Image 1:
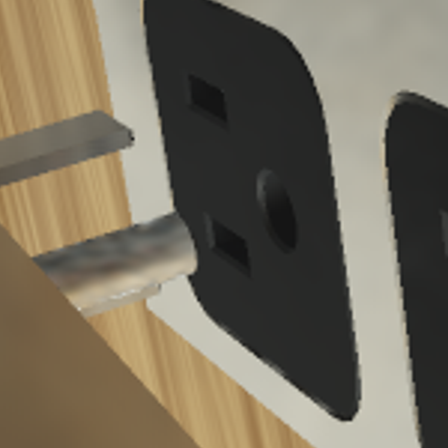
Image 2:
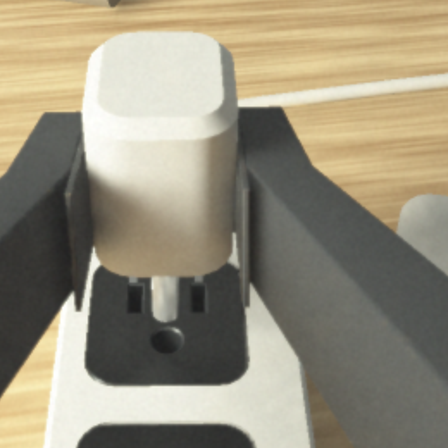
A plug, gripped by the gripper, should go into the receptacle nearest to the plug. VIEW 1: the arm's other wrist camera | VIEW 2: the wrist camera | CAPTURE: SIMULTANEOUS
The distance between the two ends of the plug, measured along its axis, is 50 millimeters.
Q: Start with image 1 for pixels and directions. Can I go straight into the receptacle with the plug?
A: Yes. It's lined up and straight, so slide it straight in.
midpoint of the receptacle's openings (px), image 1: (243,190)
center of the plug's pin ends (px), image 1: (158,218)
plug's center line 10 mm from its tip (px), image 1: (38,256)
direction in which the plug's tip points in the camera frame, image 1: [0.94, -0.29, 0.18]
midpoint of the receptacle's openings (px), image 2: (167,316)
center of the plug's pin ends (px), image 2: (166,291)
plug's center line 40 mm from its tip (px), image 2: (161,121)
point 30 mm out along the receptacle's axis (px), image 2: (166,201)
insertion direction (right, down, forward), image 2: [-0.01, 0.79, 0.62]
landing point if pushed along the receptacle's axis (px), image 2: (166,316)
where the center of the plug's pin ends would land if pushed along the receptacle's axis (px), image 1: (243,192)
